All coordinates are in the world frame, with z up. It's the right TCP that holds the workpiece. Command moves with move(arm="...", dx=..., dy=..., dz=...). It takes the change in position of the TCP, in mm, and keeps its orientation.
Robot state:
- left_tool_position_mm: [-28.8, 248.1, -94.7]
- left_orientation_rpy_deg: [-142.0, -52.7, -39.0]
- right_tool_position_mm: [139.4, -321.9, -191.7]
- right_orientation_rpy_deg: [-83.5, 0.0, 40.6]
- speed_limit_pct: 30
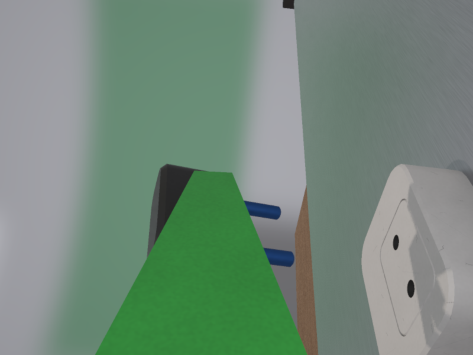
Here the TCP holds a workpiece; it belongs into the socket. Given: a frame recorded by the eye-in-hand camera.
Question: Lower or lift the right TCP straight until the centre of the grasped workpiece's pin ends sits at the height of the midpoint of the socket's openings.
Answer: move(arm="right", dx=0.0, dy=0.0, dz=-38.6)

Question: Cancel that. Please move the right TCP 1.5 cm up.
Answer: move(arm="right", dx=0.0, dy=0.0, dz=15.0)
